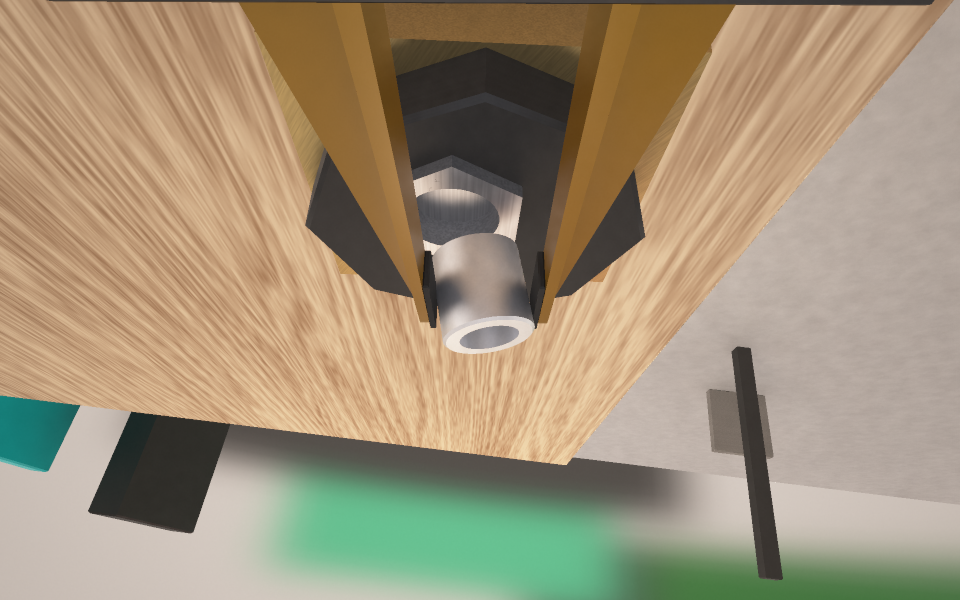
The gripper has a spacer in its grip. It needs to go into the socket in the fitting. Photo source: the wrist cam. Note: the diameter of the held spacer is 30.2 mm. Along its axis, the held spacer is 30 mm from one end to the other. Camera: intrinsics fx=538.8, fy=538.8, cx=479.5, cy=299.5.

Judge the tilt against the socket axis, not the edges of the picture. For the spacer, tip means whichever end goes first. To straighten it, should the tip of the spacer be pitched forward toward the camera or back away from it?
The tip should be pitched back away from the camera.

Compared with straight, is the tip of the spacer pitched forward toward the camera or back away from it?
The tip is pitched forward toward the camera.

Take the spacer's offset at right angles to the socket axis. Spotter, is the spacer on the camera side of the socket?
No

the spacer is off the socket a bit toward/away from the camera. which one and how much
away, 1.0 mm

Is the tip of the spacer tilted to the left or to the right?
The tip is tilted to the left.

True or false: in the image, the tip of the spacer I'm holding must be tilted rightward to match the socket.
True

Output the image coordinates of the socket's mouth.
(452,220)

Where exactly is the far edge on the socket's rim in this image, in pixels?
(452,246)

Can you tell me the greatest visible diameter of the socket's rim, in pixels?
95 px

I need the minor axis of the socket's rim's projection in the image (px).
58 px

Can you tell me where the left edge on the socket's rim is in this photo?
(404,218)

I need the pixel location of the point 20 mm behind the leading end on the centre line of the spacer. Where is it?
(484,308)

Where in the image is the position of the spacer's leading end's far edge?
(473,277)

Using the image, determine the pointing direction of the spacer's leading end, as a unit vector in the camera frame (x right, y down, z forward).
[-0.16, -0.90, 0.42]

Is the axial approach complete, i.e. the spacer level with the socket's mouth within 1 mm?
No

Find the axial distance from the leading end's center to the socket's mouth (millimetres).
14.7 mm

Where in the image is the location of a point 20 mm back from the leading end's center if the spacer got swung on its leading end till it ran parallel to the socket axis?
(474,307)

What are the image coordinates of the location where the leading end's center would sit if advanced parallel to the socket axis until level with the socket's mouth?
(475,222)
